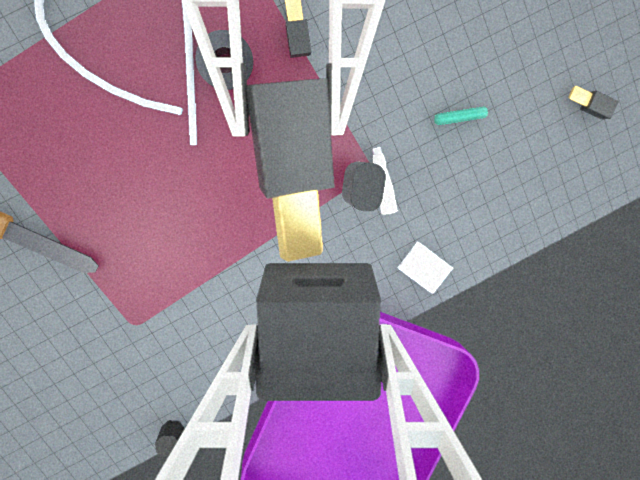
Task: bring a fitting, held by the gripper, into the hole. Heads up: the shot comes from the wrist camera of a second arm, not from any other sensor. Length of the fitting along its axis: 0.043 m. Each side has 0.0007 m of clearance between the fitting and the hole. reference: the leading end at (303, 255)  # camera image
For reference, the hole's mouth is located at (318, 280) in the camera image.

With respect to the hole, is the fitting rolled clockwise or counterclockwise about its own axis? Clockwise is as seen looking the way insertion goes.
counterclockwise
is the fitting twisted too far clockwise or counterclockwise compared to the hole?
counterclockwise
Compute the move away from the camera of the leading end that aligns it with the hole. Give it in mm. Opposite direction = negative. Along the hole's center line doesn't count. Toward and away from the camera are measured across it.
-8.4
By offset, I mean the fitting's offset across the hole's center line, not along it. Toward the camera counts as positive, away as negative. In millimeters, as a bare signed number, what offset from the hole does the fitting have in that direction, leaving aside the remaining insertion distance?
-8.4
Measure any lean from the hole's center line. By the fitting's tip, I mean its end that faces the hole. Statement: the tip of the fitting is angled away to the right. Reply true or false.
true
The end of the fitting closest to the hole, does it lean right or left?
It leans right.
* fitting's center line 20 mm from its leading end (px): (295, 181)
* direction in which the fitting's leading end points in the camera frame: [0.08, 0.93, 0.37]
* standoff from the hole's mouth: 2.8 mm
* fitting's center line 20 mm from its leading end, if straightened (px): (301, 181)
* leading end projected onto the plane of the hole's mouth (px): (303, 265)
